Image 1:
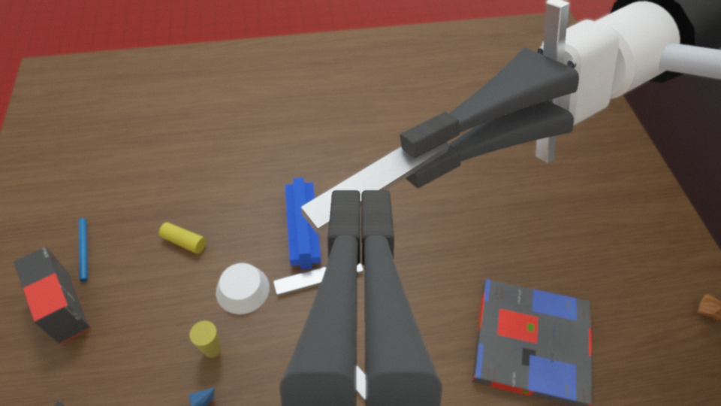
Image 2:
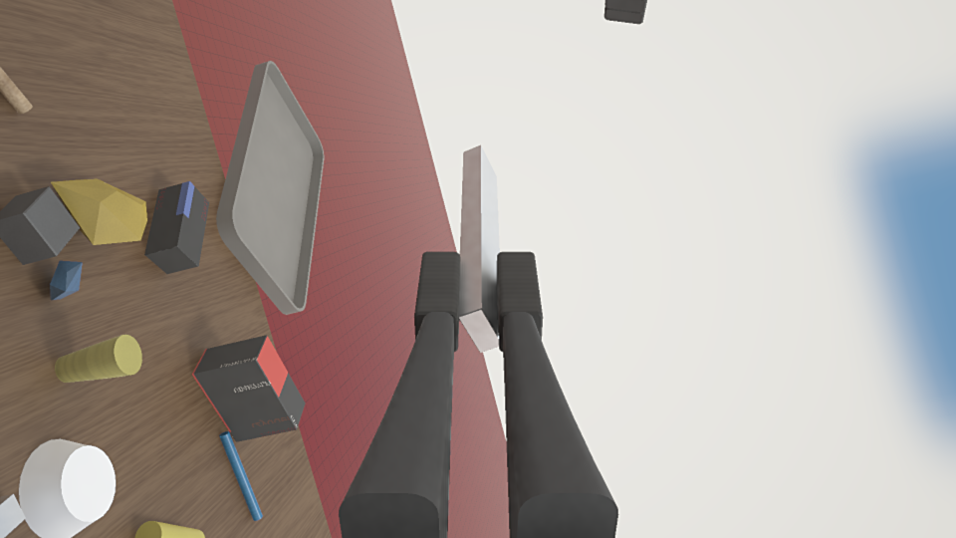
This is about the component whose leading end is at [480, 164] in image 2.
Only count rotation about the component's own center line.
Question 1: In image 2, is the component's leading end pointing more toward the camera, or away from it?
away

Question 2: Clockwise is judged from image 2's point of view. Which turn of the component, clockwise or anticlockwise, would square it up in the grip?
clockwise
